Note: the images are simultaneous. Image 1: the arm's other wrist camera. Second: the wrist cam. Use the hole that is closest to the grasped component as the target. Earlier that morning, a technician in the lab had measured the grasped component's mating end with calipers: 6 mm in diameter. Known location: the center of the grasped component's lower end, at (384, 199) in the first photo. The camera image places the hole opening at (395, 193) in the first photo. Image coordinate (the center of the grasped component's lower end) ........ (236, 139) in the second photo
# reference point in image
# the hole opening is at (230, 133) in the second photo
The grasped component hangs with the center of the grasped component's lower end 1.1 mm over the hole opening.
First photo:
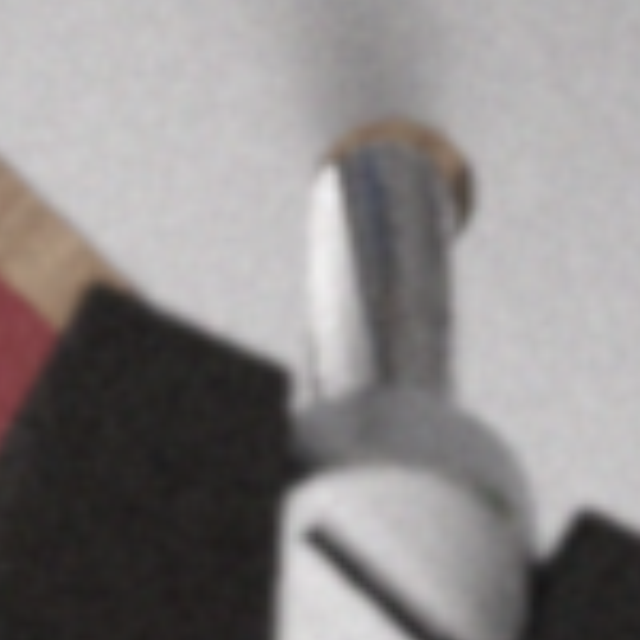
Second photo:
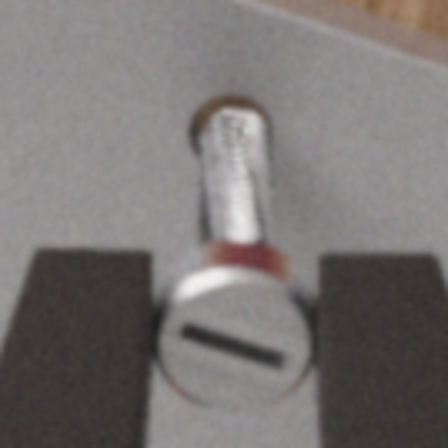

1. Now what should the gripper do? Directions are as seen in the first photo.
It's lined up and straight, so slide it straight in.

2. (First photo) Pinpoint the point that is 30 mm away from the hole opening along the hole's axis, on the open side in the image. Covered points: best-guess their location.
(394, 562)

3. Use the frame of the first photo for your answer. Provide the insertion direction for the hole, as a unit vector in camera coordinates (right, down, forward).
[0.00, -0.38, 0.92]

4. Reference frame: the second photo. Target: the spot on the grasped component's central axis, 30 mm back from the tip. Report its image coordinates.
(234, 335)

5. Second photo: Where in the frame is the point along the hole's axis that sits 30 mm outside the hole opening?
(227, 326)

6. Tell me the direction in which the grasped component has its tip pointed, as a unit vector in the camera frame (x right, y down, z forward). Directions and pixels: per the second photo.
[0.00, -0.38, 0.92]

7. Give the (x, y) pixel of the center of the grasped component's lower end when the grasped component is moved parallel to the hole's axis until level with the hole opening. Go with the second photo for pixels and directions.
(236, 133)

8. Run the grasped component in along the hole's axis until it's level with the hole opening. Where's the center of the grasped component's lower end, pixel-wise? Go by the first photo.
(384, 188)
